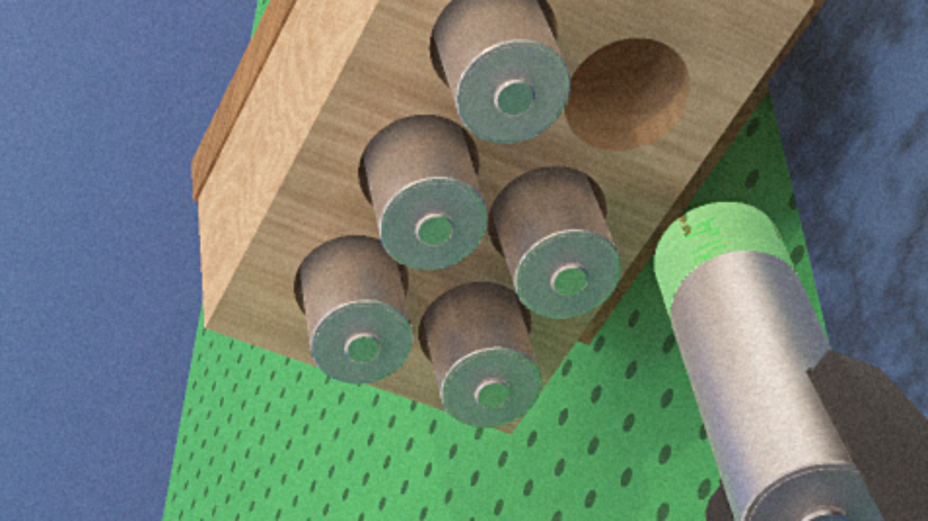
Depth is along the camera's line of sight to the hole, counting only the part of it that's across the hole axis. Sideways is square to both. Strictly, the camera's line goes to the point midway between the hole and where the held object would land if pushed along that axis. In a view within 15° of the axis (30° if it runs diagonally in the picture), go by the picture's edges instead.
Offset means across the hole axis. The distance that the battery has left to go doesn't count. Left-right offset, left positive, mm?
-1.1 mm

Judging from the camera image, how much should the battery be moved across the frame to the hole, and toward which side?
1.1 mm toward the left

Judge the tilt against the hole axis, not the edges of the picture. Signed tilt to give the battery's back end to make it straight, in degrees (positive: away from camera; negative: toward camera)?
+4°

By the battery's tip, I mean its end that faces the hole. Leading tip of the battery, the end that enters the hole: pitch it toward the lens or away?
Toward the lens

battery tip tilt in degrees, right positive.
3

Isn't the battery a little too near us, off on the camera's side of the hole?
No

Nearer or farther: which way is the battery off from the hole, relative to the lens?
Farther

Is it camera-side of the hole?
No.
